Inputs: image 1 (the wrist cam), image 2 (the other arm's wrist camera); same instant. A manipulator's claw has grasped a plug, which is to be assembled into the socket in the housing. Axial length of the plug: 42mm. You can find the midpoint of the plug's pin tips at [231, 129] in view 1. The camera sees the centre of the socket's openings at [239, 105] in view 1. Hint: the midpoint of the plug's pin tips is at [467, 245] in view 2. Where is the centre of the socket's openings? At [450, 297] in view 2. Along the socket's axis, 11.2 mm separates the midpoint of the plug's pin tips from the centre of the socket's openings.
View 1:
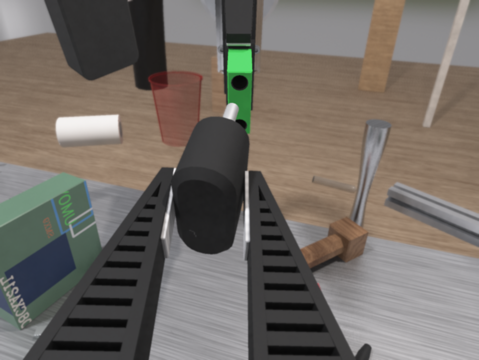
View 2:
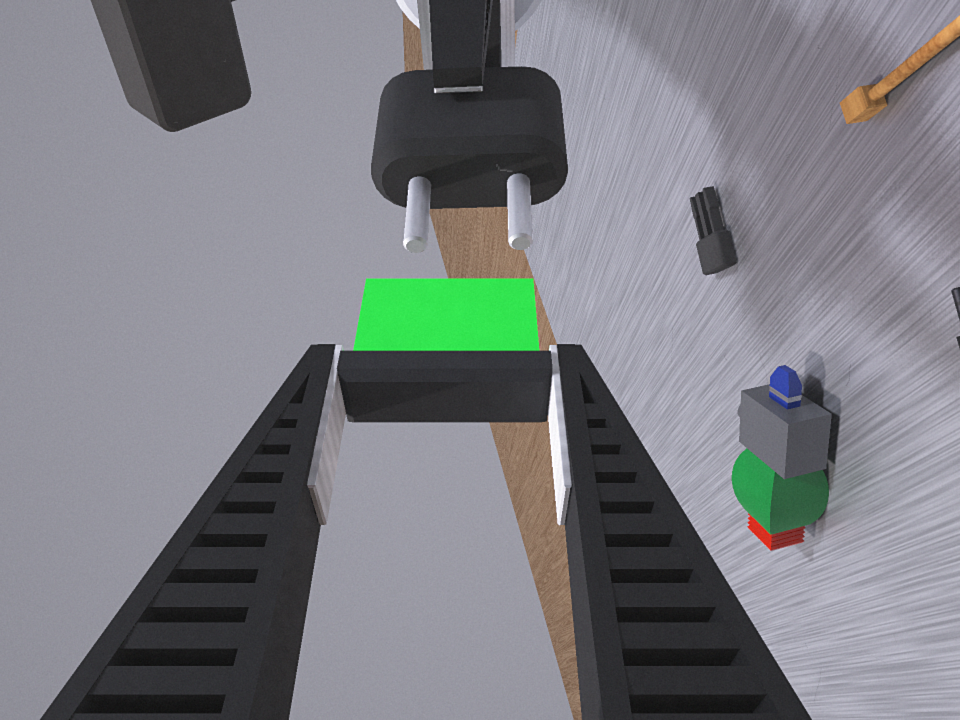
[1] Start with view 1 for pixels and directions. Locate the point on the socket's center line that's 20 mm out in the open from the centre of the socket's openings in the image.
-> [239, 138]

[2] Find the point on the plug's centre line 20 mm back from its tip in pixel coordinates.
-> [220, 167]

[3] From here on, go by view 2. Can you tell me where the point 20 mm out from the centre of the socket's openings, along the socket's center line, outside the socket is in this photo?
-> [453, 229]

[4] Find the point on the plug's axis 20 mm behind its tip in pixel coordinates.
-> [469, 170]

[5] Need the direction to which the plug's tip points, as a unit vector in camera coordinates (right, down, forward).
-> [-0.01, 0.82, -0.57]

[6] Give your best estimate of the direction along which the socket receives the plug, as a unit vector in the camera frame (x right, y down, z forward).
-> [0.00, 0.71, -0.70]

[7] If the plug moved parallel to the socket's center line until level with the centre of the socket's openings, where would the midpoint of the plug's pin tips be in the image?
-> [467, 284]

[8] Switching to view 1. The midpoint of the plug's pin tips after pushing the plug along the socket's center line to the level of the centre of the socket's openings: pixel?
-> [232, 111]

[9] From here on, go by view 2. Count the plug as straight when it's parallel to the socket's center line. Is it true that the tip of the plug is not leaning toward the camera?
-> Yes

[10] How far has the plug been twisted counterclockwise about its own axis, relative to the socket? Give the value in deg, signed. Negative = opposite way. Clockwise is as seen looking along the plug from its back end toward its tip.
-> -2

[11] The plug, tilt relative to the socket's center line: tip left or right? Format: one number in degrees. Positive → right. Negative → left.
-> 0

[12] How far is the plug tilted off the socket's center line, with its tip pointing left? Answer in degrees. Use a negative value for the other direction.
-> 0

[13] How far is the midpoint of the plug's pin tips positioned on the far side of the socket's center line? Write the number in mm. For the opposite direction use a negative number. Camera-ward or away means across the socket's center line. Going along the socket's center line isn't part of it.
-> -2.8

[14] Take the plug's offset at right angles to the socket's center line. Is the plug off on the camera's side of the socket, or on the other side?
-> the camera's side

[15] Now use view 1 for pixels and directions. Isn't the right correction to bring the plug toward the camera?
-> Yes
